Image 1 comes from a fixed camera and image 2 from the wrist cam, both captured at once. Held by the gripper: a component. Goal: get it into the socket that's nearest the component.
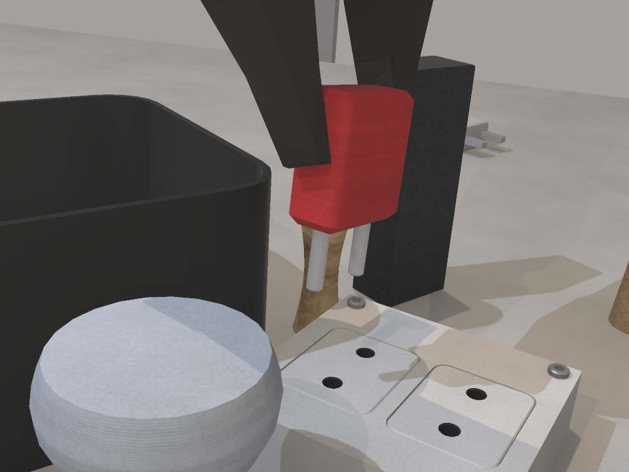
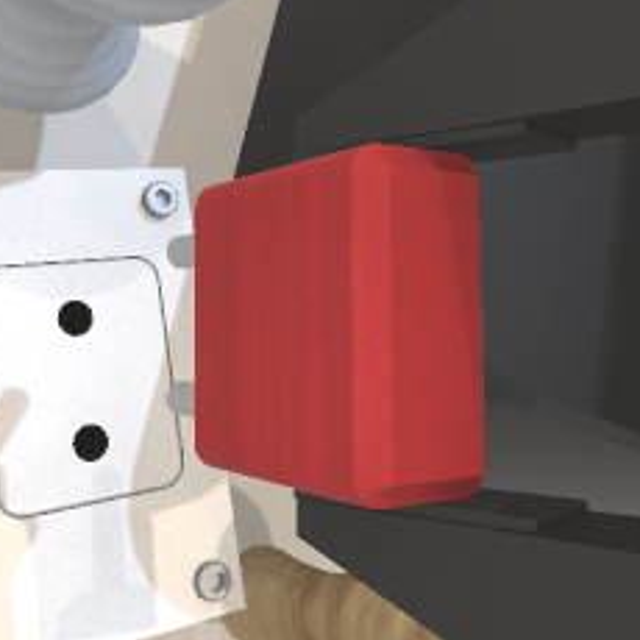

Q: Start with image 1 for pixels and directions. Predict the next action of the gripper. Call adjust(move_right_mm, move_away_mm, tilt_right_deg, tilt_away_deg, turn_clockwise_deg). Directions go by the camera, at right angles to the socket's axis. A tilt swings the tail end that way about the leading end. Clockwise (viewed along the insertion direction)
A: adjust(5.8, 2.2, -3, -6, -6)
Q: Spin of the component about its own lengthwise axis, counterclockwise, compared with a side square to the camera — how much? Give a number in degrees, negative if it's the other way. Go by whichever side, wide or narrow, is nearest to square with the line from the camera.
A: -33
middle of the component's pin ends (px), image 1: (335, 281)
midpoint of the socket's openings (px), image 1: (349, 367)
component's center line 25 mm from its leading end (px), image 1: (348, 190)
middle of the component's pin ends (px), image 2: (179, 324)
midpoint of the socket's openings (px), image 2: (83, 379)
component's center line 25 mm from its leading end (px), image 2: (280, 324)
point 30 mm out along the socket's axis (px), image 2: (163, 362)
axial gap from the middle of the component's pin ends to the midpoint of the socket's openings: 0.0275 m
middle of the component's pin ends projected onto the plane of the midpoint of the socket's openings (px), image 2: (105, 346)
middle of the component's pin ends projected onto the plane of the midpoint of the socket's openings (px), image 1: (328, 369)
